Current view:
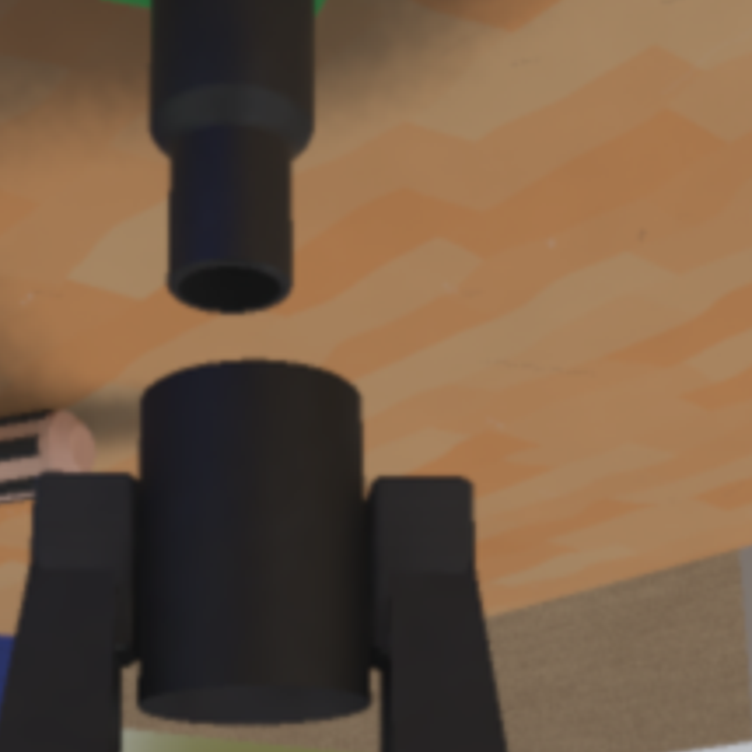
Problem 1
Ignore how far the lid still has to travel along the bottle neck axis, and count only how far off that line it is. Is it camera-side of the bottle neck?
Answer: Yes.

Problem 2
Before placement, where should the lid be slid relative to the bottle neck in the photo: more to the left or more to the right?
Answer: It should be slid more to the left.

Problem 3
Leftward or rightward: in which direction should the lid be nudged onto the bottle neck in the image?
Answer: Leftward
